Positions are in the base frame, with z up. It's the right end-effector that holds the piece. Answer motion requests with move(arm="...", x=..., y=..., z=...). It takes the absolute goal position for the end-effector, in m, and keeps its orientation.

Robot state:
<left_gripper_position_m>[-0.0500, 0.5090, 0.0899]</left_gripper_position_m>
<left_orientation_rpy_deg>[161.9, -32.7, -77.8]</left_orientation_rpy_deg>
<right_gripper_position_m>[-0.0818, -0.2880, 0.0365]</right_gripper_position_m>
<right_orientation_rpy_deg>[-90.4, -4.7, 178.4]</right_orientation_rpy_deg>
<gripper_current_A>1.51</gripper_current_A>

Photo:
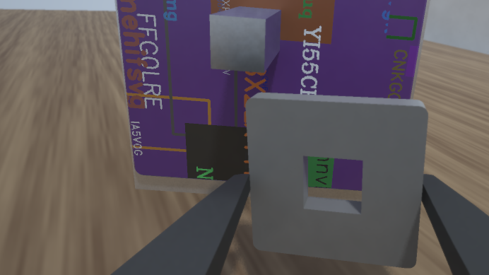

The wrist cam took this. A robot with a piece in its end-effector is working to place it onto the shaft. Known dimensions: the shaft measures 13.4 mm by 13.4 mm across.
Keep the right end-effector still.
move(arm="right", x=-0.0818, y=-0.2880, z=0.0365)
